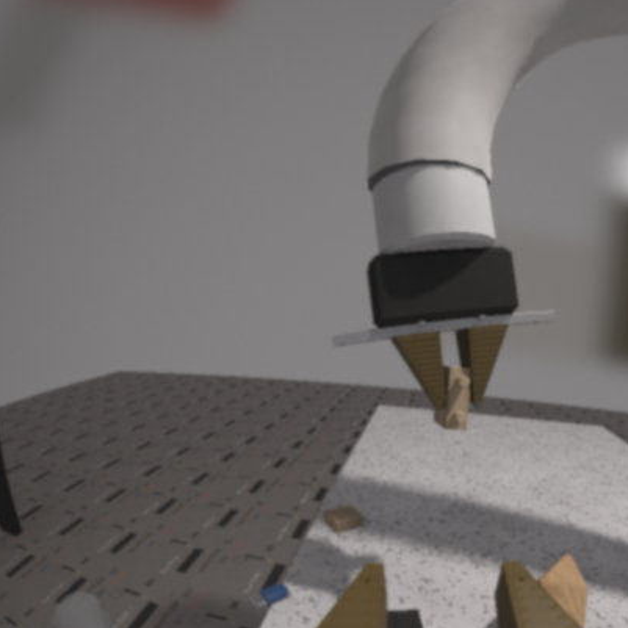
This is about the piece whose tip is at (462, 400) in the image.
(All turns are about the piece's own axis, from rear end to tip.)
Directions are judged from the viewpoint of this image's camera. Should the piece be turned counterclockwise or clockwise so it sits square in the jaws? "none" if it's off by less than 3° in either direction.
counterclockwise
